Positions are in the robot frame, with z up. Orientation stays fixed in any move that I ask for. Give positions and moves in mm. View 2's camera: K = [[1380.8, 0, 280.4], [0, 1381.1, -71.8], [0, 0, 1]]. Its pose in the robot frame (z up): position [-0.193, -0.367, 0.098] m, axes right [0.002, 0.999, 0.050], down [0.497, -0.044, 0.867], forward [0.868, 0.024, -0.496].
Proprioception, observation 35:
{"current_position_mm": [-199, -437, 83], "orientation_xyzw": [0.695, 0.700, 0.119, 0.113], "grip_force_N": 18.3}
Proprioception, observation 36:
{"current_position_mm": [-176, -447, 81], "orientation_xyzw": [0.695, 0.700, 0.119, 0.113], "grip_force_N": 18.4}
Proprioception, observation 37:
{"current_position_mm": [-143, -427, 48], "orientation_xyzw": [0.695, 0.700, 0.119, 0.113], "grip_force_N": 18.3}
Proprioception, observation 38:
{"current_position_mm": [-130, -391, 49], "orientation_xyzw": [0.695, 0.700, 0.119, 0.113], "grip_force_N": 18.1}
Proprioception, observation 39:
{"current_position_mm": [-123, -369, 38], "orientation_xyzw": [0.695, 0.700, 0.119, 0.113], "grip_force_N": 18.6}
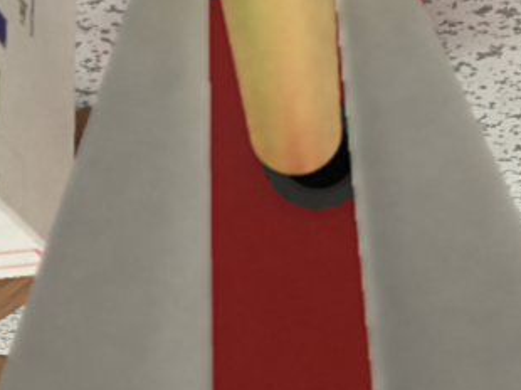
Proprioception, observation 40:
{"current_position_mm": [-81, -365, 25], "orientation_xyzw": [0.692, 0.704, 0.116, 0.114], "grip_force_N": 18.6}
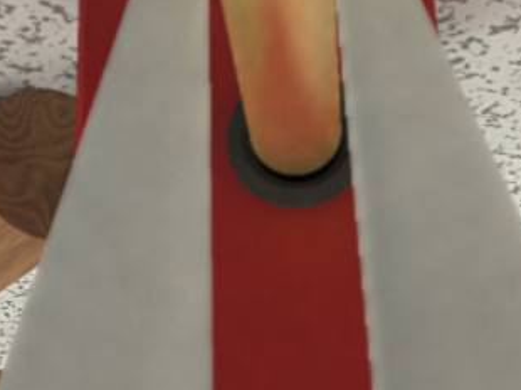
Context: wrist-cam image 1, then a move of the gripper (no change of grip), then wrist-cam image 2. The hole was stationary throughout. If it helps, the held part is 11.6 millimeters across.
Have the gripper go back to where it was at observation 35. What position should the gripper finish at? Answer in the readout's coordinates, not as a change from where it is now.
[-199, -437, 83]
